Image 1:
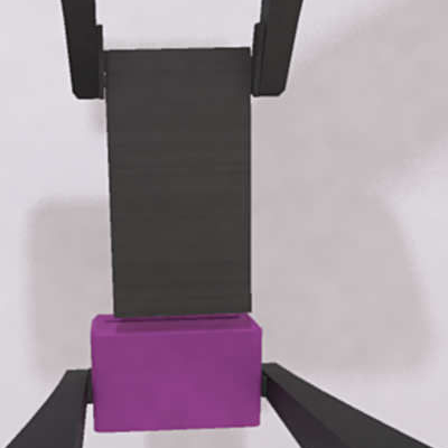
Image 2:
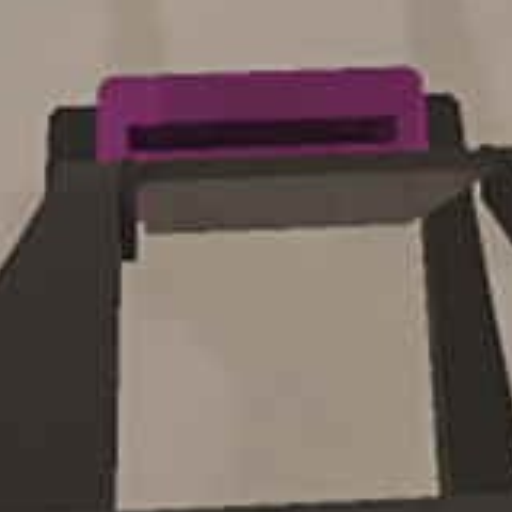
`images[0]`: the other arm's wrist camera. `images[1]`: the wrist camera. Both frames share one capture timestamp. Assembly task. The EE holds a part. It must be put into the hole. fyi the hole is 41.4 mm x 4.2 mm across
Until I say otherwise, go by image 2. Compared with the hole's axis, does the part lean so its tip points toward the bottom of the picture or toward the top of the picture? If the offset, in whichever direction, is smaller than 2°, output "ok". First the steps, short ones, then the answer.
Tip at [277, 222]
50 mm back along its center line: [301, 187]
If it were straight, that would be at [306, 209]
The difference has a component of 22.5 px toward the top of the picture
At about 8.39 px/mm, that's 22.5 / 8.39 = 2.7 mm
Its rear end leans asin(2.7 / 50) = 3° that way, so its tip points toward the bottom of the picture
=> down

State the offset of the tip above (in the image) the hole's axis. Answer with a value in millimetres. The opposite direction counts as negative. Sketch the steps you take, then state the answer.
Tip at [277, 222], hole at [262, 133]
Gap along the axis ≈ 4.6 mm
Pushed straight in, it lands at [275, 223]
Its miss has a component of 89.4 px toward the bottom of the picture
Scale that way ≈ 6.59 px/mm
Offset = 89.4 / 6.59 = 13.6 mm
=> -13.6
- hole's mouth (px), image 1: [172, 318]
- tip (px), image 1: [182, 314]
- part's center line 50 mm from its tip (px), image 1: [178, 136]
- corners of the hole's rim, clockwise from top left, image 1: [106, 318], [237, 314], [240, 318], [106, 322]
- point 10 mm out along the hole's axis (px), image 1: [172, 287]
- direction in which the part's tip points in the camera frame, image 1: [0.03, 0.99, 0.14]
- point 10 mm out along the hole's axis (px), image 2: [266, 128]
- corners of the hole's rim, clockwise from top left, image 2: [128, 124], [394, 115], [396, 142], [128, 152]
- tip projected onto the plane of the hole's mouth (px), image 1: [182, 330]
